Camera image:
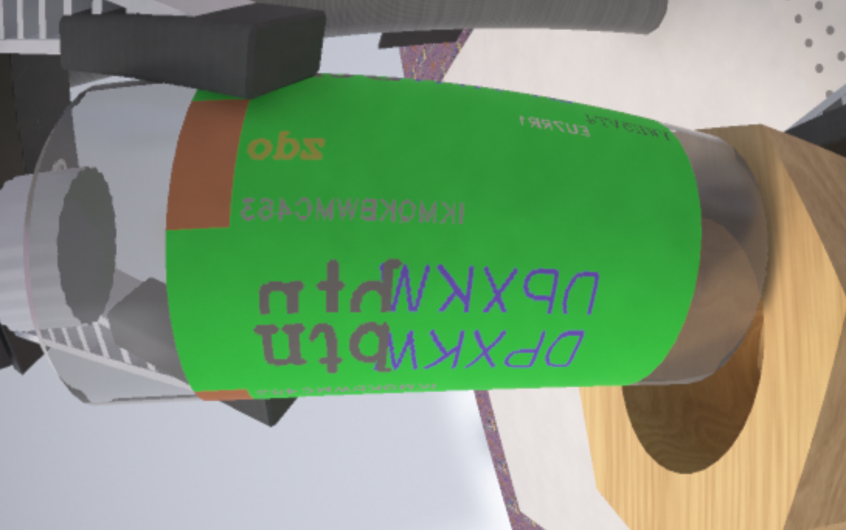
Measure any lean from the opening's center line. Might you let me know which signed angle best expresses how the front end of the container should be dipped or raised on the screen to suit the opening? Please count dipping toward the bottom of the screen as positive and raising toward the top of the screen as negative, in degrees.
+2°
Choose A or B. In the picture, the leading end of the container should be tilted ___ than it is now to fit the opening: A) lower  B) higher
A
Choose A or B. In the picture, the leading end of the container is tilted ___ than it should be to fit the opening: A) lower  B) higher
B
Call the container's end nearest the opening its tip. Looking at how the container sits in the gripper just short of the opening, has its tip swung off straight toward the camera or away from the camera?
Its tip has swung 3° away from the camera.
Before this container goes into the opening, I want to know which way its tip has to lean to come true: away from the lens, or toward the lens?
Toward the lens
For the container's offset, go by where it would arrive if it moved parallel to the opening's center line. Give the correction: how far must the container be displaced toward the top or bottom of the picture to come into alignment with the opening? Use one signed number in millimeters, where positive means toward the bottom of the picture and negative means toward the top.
+14.5 mm
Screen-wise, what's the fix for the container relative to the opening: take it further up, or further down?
Take it further down on the screen.
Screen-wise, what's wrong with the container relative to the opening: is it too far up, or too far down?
It's too far up on the screen.
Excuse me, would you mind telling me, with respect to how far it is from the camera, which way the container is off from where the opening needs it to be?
Too near the camera
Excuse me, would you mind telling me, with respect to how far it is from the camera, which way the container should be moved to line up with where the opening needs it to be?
Farther from the camera
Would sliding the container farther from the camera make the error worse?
No
